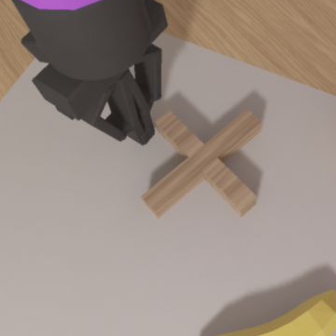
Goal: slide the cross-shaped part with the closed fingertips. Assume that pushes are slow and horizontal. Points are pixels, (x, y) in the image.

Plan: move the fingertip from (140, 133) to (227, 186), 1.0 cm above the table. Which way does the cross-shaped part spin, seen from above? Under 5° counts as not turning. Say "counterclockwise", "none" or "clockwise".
counterclockwise
